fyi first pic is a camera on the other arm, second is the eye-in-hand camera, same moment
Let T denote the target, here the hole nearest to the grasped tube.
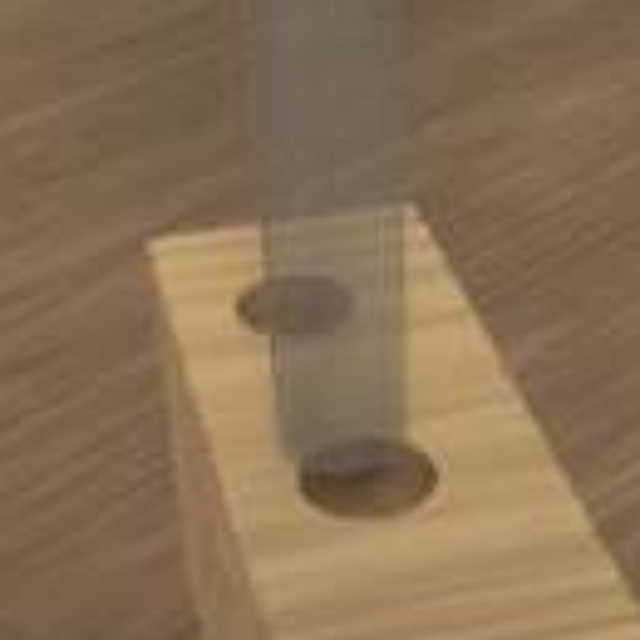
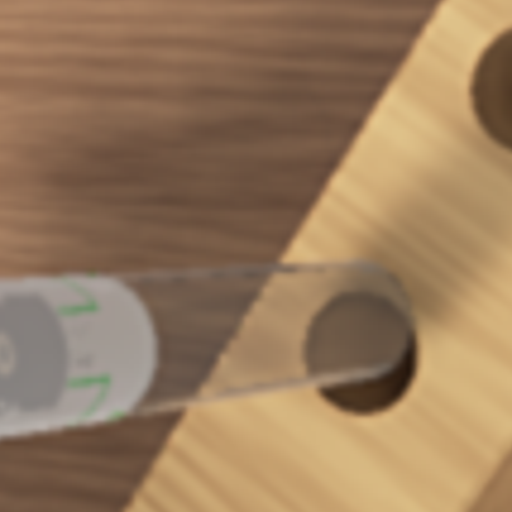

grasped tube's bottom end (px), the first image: (344, 444)
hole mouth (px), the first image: (367, 477)
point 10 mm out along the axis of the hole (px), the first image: (363, 390)
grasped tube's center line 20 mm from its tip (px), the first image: (334, 263)
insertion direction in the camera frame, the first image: [0.00, 0.80, 0.60]
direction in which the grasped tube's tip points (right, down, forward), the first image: [0.00, 0.80, 0.60]
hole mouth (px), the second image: (360, 353)
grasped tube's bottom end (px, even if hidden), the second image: (361, 318)
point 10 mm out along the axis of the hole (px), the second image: (316, 358)
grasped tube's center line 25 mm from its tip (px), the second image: (245, 331)
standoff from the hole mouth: 0.17 cm
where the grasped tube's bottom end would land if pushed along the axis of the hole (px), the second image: (368, 317)
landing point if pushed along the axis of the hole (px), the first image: (344, 458)
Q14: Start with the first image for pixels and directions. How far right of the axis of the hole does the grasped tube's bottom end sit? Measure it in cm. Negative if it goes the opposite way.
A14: -0.21
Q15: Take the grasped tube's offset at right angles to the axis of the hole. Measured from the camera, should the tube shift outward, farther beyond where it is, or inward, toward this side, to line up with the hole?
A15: Inward
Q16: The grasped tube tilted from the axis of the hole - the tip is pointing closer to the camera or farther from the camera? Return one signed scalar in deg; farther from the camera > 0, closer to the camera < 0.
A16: 0
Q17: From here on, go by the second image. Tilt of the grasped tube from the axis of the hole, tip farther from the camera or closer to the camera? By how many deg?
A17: 0 degrees
